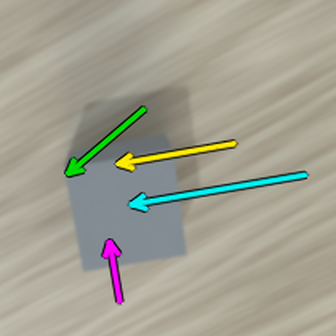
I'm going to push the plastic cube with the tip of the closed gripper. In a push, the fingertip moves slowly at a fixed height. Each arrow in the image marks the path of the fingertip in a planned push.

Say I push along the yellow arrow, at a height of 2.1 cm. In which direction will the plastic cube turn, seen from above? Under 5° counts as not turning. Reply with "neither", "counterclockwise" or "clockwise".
counterclockwise
